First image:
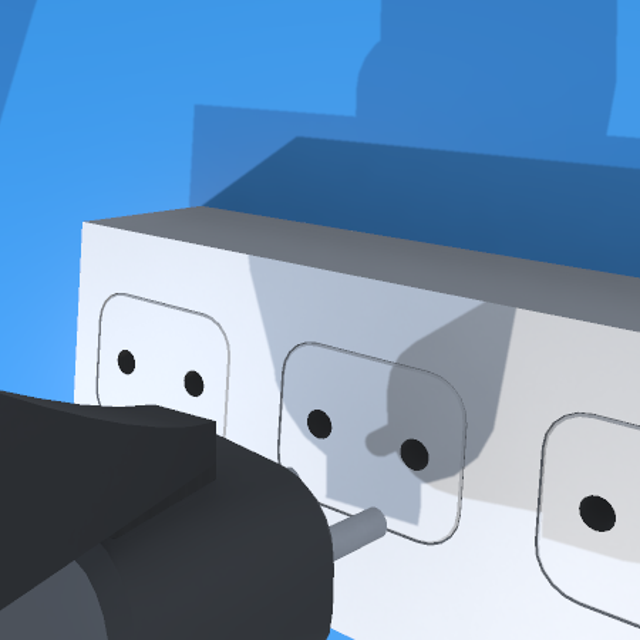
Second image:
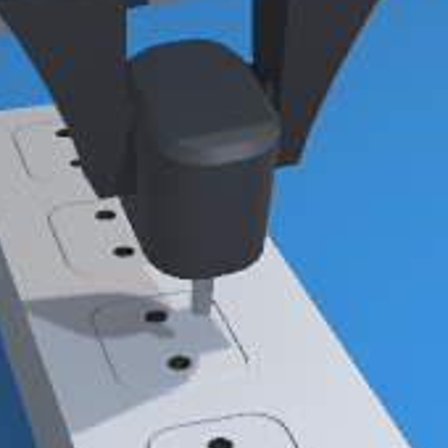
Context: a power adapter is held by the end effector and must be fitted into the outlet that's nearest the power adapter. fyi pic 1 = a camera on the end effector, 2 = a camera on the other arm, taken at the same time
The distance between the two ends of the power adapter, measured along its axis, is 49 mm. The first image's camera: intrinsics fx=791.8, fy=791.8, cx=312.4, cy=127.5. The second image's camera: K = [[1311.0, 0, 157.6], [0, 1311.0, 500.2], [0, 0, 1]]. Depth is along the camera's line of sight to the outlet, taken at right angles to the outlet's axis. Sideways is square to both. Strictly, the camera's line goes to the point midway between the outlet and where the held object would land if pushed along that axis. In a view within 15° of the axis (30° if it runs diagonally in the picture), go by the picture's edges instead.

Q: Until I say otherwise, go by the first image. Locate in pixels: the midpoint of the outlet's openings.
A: [365, 438]
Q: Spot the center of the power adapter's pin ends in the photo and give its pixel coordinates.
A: [333, 499]
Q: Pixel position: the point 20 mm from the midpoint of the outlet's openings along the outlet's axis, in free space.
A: [303, 482]
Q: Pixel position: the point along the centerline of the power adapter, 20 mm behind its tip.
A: [235, 541]
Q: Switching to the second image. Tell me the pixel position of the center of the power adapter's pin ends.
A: [185, 280]
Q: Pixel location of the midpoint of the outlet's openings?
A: [167, 339]
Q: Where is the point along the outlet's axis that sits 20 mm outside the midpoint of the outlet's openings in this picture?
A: [166, 260]
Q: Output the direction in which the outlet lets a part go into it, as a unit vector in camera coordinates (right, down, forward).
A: [0.01, 0.75, 0.66]
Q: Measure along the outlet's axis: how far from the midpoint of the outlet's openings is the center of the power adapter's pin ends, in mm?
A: 13.3 mm
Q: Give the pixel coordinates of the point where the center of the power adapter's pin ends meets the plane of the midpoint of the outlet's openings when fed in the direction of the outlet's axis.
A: [185, 331]
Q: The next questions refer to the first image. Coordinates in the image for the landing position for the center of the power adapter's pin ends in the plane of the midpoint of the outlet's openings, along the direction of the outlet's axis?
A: [372, 468]
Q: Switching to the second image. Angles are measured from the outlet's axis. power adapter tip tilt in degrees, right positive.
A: -3
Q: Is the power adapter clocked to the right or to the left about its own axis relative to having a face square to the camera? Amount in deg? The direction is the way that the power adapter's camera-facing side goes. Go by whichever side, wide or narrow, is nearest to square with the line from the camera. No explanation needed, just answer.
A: 22° right
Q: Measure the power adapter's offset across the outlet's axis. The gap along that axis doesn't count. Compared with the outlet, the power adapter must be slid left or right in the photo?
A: Left
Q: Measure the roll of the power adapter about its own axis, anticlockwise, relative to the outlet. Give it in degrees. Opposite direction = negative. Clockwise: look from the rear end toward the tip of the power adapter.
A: 3
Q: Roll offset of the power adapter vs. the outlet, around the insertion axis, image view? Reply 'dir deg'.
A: ccw 3
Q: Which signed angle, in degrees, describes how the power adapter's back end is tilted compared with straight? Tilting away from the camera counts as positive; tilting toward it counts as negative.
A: -14°
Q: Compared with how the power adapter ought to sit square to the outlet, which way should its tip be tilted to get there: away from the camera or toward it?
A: Toward it
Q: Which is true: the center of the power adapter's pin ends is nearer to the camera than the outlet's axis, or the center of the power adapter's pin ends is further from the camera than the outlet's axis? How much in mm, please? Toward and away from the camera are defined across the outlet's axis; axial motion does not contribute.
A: 3.1 mm further
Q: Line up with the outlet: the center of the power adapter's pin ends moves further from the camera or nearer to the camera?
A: nearer
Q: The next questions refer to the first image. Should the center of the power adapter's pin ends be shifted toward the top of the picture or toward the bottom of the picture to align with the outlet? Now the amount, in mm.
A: 4.7 mm up
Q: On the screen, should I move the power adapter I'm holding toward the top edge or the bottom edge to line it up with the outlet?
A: top
